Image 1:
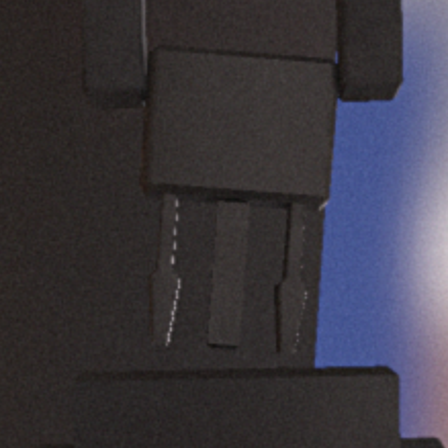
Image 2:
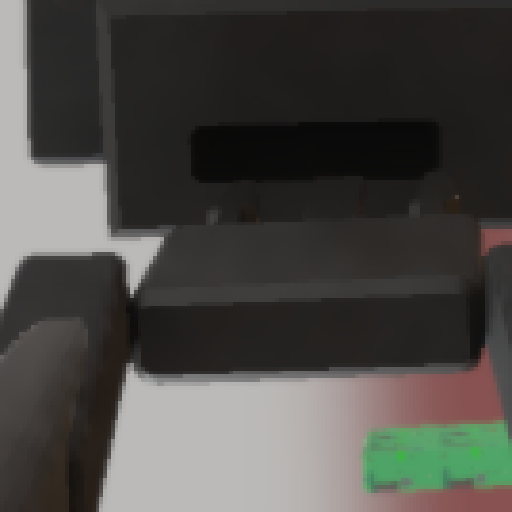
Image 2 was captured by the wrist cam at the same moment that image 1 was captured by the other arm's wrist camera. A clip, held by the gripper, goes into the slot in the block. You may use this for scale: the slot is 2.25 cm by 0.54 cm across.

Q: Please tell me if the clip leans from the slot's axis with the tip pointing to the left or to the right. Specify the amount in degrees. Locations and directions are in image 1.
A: left, 5°
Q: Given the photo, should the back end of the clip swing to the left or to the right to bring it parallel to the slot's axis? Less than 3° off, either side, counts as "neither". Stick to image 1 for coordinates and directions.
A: left
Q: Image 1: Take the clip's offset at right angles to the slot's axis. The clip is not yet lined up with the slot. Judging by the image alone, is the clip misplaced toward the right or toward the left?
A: Toward the left
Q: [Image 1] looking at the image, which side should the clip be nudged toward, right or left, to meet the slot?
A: right
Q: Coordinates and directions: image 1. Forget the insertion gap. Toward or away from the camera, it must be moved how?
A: Toward the camera
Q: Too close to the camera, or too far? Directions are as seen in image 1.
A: Too far.
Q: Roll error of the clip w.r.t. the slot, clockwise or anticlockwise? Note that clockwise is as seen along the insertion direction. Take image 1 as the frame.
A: anticlockwise
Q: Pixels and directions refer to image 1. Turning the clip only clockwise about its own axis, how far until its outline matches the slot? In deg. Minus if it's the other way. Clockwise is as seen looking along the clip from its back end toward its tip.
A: 3
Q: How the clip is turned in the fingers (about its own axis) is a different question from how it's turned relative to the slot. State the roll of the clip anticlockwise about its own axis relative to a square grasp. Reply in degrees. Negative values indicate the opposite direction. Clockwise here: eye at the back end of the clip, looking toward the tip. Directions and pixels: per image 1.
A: 3
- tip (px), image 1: [222, 349]
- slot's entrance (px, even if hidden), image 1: [238, 374]
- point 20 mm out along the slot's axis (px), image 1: [235, 222]
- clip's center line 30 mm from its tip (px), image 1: [239, 123]
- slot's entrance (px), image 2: [316, 152]
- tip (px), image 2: [341, 199]
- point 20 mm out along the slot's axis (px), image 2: [319, 216]
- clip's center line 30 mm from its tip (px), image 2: [313, 299]
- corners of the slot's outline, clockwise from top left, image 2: [189, 125], [441, 119], [441, 178], [191, 184]
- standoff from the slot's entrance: 3.7 mm
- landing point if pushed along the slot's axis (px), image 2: [340, 187]
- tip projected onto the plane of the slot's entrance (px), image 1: [223, 376]
